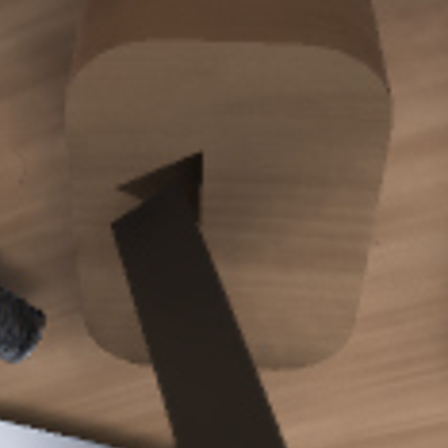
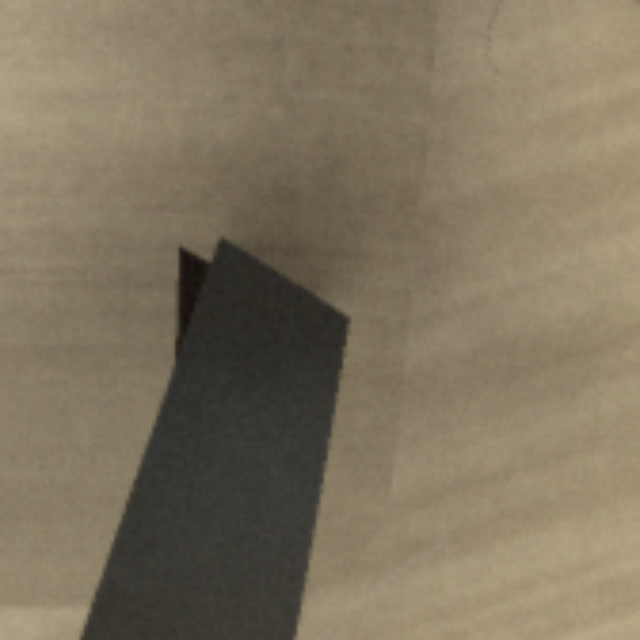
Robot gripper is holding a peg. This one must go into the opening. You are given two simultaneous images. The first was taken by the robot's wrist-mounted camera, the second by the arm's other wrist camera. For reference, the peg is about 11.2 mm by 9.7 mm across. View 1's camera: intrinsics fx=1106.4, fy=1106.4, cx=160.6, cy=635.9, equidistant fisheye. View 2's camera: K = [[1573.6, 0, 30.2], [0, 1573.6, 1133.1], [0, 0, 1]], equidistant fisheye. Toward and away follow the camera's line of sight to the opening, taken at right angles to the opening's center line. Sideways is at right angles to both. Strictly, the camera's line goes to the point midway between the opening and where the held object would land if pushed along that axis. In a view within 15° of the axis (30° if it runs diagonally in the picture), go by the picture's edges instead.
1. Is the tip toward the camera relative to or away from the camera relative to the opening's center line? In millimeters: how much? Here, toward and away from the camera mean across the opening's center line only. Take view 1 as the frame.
away, 3 mm
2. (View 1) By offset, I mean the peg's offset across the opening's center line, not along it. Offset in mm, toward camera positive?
-3 mm
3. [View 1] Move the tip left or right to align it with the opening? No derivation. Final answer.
right
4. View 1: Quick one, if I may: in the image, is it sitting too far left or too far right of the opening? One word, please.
left
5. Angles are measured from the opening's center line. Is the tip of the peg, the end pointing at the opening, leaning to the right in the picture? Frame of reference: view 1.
No
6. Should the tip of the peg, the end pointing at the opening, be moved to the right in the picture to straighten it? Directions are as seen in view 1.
Yes
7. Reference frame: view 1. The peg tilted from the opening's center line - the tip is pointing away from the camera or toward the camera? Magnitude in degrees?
away, 10°
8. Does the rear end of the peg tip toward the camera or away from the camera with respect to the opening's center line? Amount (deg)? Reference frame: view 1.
toward, 10°
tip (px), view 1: (157, 217)
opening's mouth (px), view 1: (172, 188)
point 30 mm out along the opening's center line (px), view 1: (165, 351)
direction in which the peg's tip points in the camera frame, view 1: [-0.19, -0.79, 0.58]
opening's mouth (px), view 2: (229, 331)
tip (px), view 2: (262, 307)
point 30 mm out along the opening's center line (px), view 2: (282, 482)
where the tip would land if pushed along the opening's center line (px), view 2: (257, 297)
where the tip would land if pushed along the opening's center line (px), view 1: (157, 204)
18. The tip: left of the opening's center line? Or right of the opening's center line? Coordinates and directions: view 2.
right
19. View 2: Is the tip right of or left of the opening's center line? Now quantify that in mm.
right, 3 mm
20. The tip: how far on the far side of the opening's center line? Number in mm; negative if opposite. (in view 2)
-2
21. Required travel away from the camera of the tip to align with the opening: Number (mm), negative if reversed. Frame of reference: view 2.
2
